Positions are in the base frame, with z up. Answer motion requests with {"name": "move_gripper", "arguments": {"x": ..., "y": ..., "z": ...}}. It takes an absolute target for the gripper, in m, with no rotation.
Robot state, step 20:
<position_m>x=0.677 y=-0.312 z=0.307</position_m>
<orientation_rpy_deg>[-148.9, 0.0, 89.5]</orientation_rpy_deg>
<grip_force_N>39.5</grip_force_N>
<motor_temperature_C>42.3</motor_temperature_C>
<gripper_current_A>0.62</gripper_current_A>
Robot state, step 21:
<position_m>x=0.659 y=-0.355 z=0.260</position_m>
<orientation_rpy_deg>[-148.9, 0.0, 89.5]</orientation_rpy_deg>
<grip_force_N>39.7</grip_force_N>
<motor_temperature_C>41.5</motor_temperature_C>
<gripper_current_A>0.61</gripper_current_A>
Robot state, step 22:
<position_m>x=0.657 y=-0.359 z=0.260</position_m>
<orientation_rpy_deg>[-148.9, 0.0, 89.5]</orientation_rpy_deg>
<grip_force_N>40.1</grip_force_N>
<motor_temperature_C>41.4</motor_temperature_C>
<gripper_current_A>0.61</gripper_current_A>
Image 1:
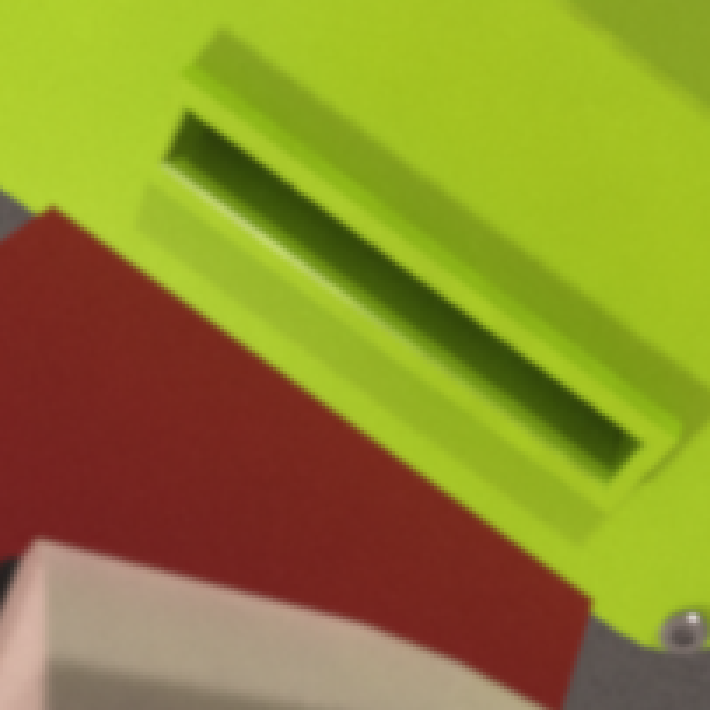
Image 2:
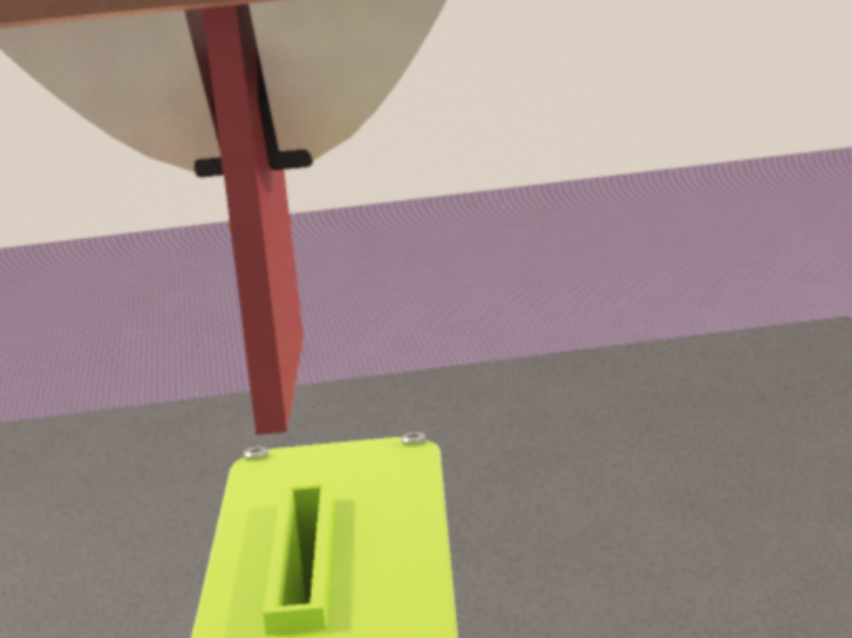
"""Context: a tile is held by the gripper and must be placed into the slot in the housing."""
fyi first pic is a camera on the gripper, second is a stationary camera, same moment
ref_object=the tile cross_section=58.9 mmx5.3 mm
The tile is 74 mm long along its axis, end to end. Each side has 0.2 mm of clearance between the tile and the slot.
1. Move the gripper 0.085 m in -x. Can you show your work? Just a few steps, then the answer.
Now at x=0.657 y=-0.359 z=0.260
Move by x=-0.085 y=0.000 z=0.000
x: 0.657 - 0.085 = 0.572
y: -0.359 + 0.000 = -0.359
z: 0.260 + 0.000 = 0.260
Final answer: {"name": "move_gripper", "arguments": {"x": 0.572, "y": -0.359, "z": 0.260}}
